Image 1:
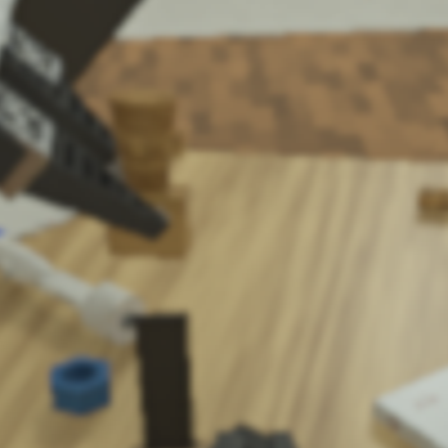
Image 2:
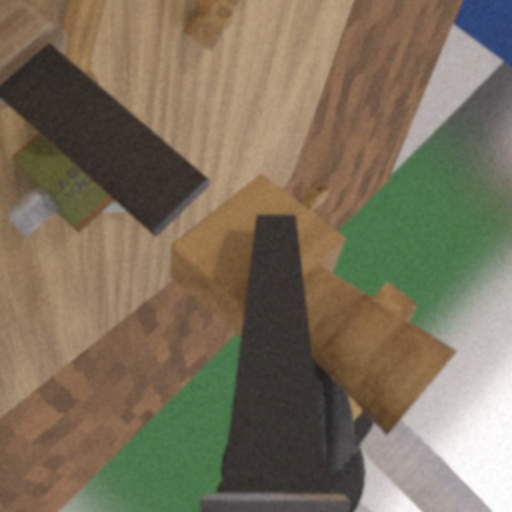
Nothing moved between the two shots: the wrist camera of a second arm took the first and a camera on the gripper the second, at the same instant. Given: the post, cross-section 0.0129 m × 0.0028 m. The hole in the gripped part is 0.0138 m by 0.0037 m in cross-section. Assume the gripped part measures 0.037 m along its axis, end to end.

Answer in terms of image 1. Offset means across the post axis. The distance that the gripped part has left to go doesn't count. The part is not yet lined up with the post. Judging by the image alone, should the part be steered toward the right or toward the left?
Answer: Toward the right
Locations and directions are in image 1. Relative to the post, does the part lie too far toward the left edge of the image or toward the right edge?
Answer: It lies too far toward the left edge.
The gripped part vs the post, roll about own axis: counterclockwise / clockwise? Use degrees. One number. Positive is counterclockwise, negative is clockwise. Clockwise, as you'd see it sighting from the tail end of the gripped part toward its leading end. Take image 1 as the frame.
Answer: -16
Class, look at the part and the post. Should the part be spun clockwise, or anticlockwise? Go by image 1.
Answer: anticlockwise
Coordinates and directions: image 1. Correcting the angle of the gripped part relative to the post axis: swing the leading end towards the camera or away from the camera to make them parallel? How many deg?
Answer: away, 3°
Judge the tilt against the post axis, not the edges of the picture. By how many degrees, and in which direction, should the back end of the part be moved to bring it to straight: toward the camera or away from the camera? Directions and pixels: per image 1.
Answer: 3°, toward the camera
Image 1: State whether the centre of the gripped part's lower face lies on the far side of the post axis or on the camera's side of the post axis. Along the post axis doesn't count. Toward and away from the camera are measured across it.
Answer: far side
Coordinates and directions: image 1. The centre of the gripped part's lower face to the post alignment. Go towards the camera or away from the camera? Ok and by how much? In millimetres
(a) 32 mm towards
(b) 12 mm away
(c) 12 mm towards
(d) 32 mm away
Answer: c
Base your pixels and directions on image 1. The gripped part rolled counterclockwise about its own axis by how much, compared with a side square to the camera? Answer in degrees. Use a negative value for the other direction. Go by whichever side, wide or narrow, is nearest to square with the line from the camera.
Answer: -15
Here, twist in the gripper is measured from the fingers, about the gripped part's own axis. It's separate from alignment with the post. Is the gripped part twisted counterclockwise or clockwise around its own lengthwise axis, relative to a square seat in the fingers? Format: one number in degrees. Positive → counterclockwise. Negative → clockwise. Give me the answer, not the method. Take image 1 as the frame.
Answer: -16
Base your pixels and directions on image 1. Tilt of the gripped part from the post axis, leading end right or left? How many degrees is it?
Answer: left, 1°
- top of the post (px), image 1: [160, 314]
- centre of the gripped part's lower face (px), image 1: [150, 251]
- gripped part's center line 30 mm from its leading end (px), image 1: [143, 126]
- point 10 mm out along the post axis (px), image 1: [158, 275]
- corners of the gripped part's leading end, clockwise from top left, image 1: [116, 242], [192, 246], [184, 261], [106, 256]
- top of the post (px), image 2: [182, 207]
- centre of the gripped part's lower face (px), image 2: [215, 224]
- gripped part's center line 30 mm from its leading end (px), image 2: [382, 359]
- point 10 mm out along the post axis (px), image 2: [227, 247]
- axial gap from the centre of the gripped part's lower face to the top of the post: 10 mm
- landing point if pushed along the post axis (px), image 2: [164, 179]
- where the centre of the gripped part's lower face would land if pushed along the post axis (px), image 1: [152, 290]
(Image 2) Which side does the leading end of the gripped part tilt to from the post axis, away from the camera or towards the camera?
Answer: away
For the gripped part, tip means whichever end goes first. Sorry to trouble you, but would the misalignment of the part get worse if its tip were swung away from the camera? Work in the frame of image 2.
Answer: Yes
